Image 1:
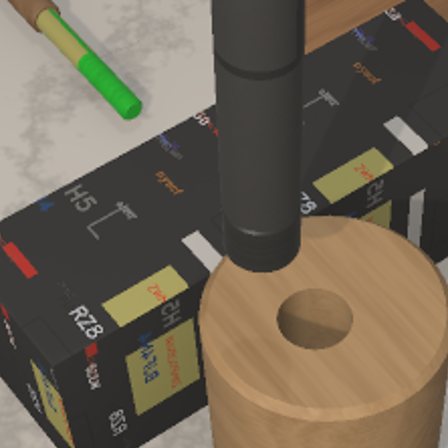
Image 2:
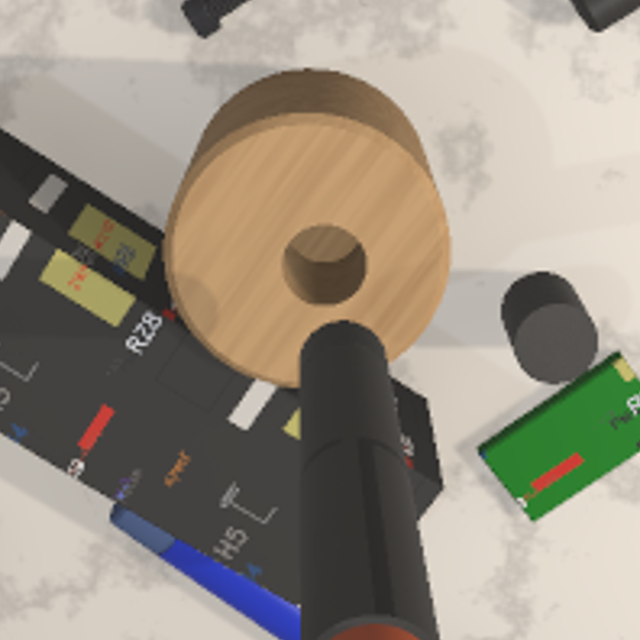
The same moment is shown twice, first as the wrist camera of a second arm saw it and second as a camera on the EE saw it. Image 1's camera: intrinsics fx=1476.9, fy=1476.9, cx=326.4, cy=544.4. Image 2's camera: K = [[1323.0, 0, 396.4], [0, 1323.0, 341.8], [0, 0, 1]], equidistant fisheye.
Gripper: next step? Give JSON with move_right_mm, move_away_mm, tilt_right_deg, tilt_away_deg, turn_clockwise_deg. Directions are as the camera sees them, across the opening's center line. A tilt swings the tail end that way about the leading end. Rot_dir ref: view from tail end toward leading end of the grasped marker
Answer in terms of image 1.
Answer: {"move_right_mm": 10.1, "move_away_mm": -0.5, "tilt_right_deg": -1, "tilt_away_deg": 1, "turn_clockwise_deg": 0}
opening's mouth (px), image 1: (314, 318)
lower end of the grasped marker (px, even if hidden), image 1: (262, 244)
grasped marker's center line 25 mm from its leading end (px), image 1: (260, 154)
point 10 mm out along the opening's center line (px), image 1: (314, 287)
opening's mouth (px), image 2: (324, 265)
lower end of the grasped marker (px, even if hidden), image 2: (342, 360)
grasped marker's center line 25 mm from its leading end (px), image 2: (347, 416)
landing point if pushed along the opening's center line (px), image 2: (340, 315)
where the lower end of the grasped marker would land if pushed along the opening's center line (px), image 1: (265, 317)
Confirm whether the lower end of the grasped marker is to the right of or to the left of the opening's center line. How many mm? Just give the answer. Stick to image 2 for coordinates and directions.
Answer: 2.8 mm right
